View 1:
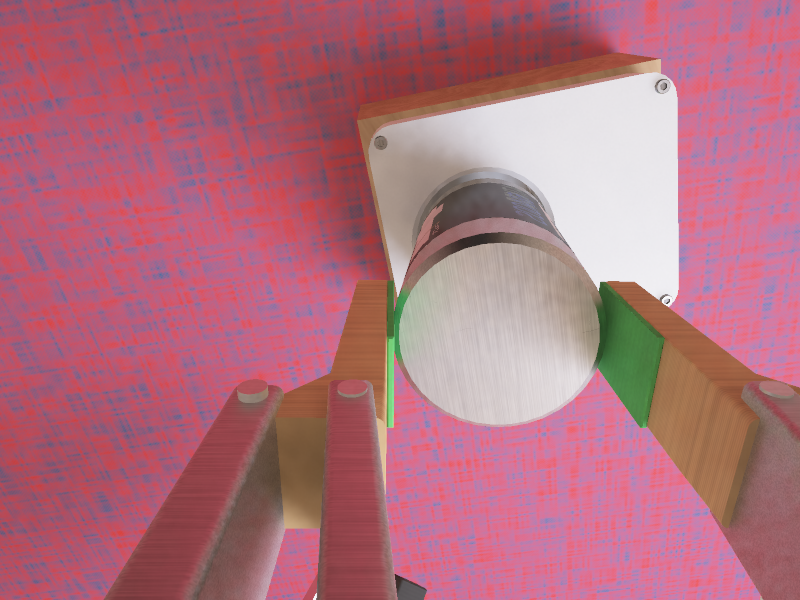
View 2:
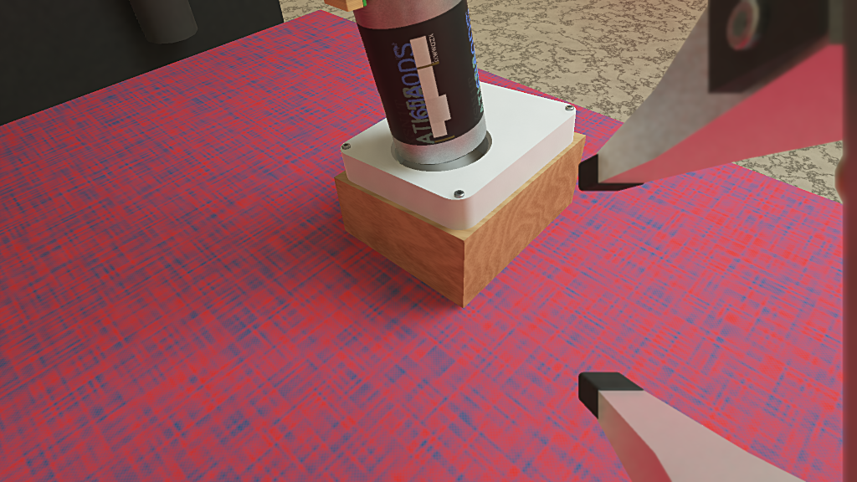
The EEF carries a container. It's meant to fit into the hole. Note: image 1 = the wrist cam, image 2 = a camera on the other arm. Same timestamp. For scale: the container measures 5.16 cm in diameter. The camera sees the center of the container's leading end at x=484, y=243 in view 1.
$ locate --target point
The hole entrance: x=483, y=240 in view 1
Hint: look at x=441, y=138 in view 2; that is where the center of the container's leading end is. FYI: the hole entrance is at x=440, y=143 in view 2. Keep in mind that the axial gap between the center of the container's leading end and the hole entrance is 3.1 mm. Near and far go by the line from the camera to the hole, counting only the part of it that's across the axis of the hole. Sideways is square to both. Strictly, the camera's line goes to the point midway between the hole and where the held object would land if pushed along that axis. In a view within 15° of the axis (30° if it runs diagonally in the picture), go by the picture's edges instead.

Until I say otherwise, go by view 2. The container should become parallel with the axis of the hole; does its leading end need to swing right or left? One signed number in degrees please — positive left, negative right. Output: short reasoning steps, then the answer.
Leading end at x=441, y=138
50 mm back along its center line: x=421, y=53
If it were straight, that would be at x=432, y=49
The difference has a component of 11.5 px left
At about 2.04 px/mm, that's 11.5 / 2.04 = 5.6 mm
Its back end leans asin(5.6 / 50) = 6° that way, so its leading end points right
So: 6

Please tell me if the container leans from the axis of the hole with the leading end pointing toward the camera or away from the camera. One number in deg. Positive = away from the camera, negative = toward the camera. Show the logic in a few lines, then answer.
If it were straight, the container would be seen about 61° from end-on
It's seen about 58° from end-on
Its back end leans 61 - 58 = 3° toward the camera, so its leading end points away from the camera
So: 3

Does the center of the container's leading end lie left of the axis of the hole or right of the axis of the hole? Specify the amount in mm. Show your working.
Leading end at x=441, y=138, hole at x=440, y=143
Gap along the axis ≈ 3.1 mm
Pushed straight in, it lands at x=441, y=143
Its miss has a component of 0.6 px right
Scale that way ≈ 1.77 px/mm
Offset = 0.6 / 1.77 = 0.3 mm
So: right, 0.3 mm
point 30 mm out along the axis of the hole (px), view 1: x=496, y=263
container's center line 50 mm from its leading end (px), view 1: x=490, y=284
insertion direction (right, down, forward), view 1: [-0.01, -0.37, 0.93]
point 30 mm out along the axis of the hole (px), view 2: x=435, y=93
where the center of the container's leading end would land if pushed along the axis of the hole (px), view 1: x=483, y=241
